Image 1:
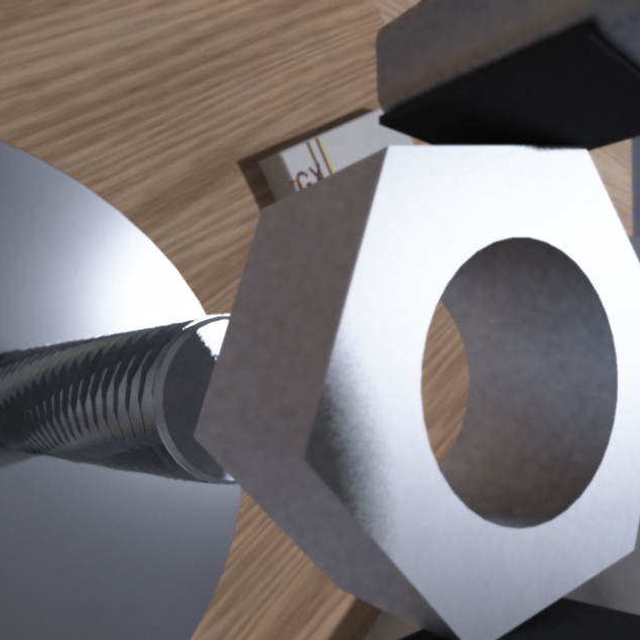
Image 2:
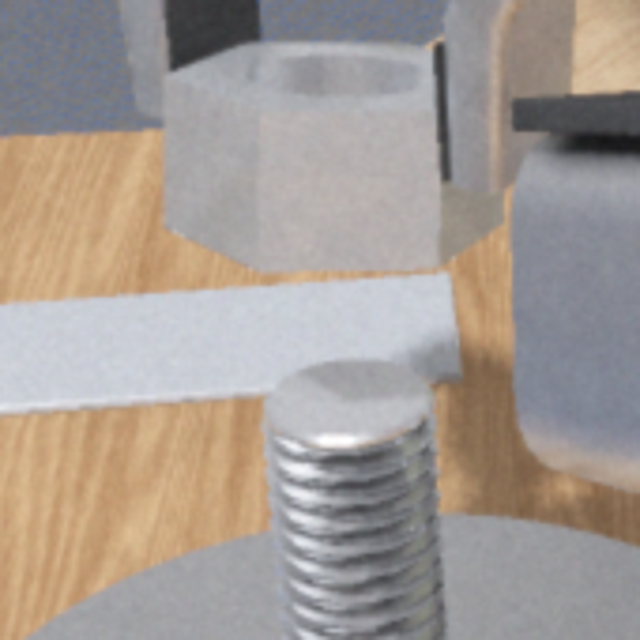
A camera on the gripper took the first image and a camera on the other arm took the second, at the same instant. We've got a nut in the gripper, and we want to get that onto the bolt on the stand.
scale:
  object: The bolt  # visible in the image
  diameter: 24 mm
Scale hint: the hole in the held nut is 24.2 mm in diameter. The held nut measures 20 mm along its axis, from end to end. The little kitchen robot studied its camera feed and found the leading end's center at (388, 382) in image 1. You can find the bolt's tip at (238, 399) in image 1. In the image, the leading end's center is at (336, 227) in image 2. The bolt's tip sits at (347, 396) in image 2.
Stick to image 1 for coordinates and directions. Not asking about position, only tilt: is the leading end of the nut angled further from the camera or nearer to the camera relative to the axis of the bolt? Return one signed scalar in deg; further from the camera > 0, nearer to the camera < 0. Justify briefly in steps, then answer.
If it were straight, the nut would be seen about 46° from end-on
It's seen about 36° from end-on
Its back end leans 46 - 36 = 10° nearer to the camera, so its leading end points further from the camera
Answer: +10
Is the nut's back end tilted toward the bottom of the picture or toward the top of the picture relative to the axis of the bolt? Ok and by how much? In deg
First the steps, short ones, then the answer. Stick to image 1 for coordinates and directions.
Leading end at (388, 382)
20 mm back along its center line: (529, 383)
If it were straight, that would be at (551, 377)
The difference has a component of 5.3 px toward the bottom of the picture
At about 11.66 px/mm, that's 5.3 / 11.66 = 0.5 mm
Its back end leans asin(0.5 / 20) = 1° that way, so its leading end points toward the top of the picture
Answer: 1 deg down
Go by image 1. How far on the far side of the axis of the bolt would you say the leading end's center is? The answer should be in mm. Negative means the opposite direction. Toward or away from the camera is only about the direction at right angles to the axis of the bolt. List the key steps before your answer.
Image 1: leading end at (388, 382), bolt at (238, 399)
Image 2: leading end at (336, 227), bolt at (347, 396)
Let g be the gap along the axis, d the offset away from image 1's camera, and s the offset downward in image 1
s ≈ -1.7 mm
In image 1 it looks 15.8 mm out along the axis: 0.54 g + 0.84 d + 0.02 s = 15.8
In image 2 it looks 22.0 mm out along the axis: 0.88 g - 0.37 d + 0.3 s = 22.0
Solving: g = 26.4 mm, d = 1.9 mm
Answer: +1.9
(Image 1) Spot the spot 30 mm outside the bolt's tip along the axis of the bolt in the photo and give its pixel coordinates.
(400, 399)
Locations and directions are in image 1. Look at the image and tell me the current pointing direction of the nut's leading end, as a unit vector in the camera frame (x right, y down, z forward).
[-0.60, -0.02, 0.80]
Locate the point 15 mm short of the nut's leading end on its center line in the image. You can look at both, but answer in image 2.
(338, 115)
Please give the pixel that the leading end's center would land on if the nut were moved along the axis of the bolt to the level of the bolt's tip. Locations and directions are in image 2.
(349, 406)
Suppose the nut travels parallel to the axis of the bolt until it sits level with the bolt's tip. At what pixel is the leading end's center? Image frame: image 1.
(250, 386)
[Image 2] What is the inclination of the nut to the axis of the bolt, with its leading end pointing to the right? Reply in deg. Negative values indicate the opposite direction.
-5
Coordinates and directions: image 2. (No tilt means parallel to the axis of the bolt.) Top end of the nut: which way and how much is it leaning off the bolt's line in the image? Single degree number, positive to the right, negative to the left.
5°
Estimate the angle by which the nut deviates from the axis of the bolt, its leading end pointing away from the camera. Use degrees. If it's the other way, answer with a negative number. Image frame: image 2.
-8
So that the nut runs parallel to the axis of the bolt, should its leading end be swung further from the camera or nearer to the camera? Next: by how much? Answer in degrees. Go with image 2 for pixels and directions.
8 deg further
